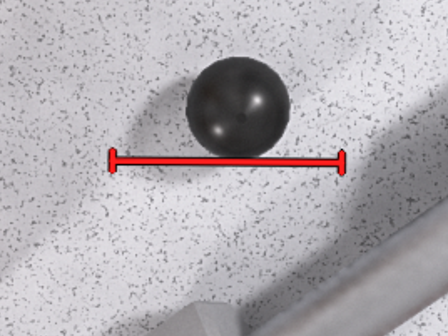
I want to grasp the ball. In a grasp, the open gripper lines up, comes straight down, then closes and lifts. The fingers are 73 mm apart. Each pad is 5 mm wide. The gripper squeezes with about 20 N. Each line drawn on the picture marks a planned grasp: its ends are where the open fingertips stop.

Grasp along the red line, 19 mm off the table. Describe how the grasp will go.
A finger catches its edge, and pushes it aside.
